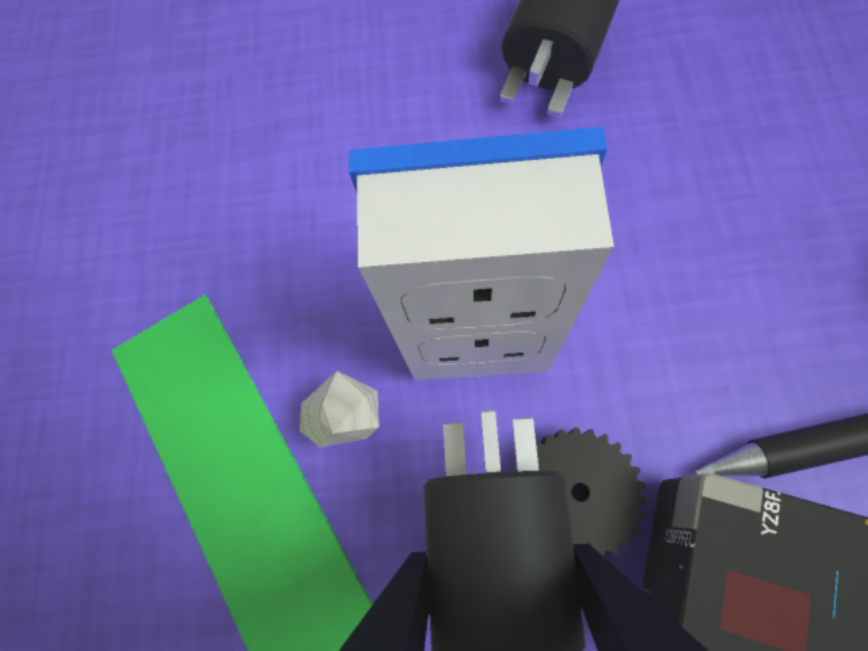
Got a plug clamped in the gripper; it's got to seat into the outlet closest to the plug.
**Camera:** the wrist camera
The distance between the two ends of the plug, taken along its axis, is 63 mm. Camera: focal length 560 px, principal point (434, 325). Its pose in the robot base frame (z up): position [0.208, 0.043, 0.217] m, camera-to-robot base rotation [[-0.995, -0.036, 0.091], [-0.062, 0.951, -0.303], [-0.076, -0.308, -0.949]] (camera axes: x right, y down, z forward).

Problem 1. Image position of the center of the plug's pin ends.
(487, 416)

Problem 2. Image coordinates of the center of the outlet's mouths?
(481, 349)

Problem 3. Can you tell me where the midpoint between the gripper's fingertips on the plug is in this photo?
(500, 569)

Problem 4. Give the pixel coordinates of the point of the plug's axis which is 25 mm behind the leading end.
(495, 503)

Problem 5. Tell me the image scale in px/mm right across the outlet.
3.1

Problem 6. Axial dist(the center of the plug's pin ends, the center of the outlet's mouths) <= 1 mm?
no

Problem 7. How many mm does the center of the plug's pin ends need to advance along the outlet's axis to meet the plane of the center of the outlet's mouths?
22.7 mm

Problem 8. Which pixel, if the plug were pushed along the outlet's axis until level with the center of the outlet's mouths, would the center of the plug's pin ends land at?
(481, 344)

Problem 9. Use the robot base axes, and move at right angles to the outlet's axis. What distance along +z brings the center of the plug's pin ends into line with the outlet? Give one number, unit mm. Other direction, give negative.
-6.3

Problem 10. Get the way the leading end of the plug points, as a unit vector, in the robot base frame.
[0.12, -0.99, 0.00]

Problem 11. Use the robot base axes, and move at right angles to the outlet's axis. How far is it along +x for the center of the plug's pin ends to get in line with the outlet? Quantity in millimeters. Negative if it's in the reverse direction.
0.1

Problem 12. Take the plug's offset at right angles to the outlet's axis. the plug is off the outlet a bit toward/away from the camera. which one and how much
toward, 6.3 mm

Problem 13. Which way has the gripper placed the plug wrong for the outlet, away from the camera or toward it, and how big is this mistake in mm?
Toward the camera, 6.3 mm.

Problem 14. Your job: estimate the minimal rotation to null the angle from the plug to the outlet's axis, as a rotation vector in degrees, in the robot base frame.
[0, 0, 0]
